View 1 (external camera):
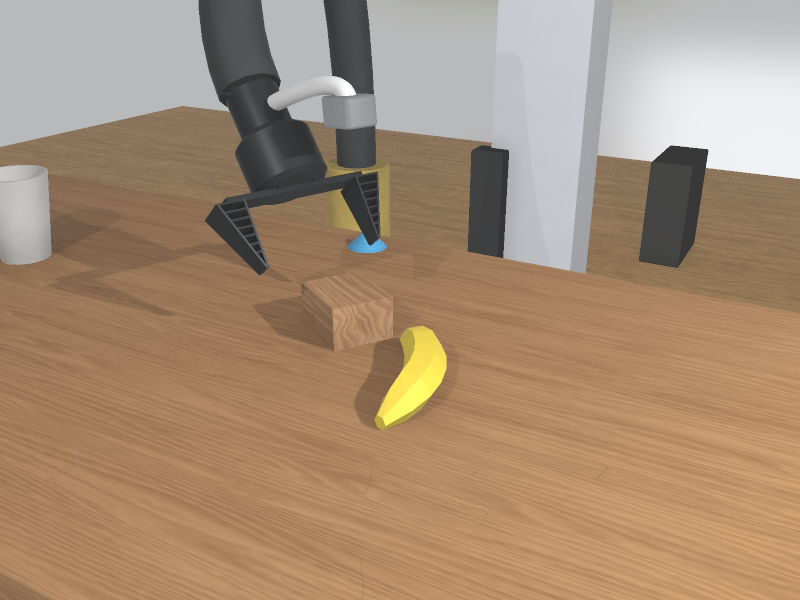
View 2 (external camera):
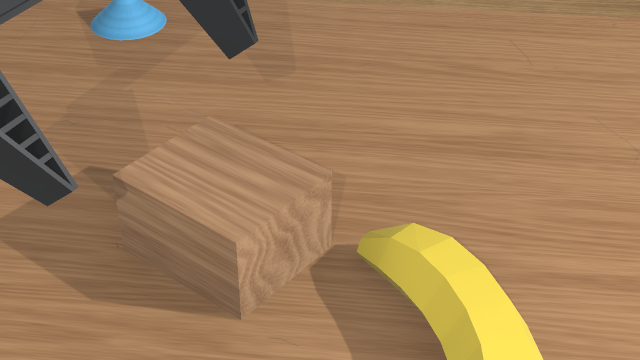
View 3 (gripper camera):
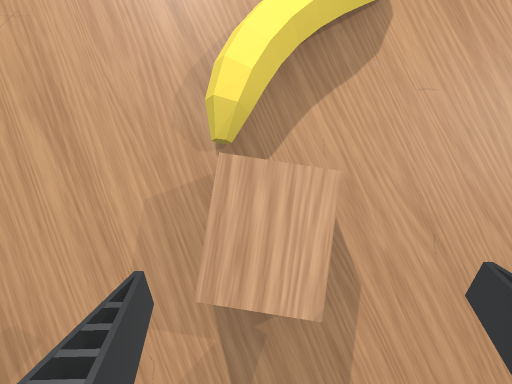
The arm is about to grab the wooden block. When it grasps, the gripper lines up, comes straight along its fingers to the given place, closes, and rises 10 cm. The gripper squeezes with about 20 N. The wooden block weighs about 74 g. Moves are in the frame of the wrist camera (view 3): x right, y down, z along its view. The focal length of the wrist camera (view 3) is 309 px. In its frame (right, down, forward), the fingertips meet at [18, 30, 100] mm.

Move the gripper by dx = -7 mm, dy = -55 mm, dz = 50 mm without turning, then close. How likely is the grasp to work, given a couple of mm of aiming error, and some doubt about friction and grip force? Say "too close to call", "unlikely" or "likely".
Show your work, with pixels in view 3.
Open fingertips: [170, 142] and [386, 137]
Their height above the table: 21 mm
Way in: clear.
The fingers overlap it by 28 mm from their tips.
Width at the pads: 55 mm
Once gripped, the pads press on it about 10° from head-on.
Weight: about 74 g
Center of mass: [267, 233]
The pads can hold that.
Answer: likely
